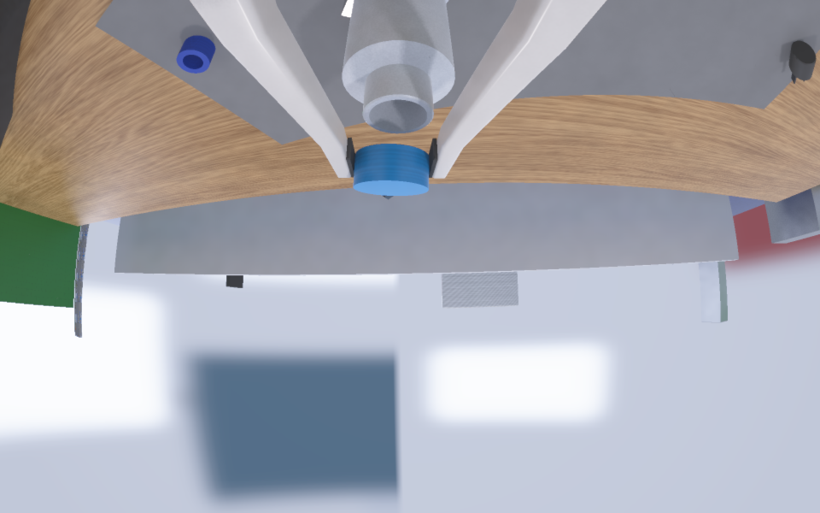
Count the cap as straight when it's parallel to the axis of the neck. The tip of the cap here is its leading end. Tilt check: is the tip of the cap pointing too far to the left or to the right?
right
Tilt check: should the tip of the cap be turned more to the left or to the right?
left
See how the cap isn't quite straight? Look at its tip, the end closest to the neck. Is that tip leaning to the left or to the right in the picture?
Right
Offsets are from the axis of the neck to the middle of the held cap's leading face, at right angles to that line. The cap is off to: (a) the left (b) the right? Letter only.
a
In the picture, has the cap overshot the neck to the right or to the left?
It has overshot to the left.
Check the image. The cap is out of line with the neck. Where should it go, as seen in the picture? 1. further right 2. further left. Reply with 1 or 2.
1
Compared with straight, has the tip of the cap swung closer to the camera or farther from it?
closer
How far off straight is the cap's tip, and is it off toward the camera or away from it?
9°, toward the camera
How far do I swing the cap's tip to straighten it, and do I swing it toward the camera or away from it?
9°, away from the camera
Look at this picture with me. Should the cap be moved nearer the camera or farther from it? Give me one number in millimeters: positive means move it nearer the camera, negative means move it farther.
+13.5 mm
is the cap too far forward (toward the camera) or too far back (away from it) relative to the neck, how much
too far back, 13.5 mm
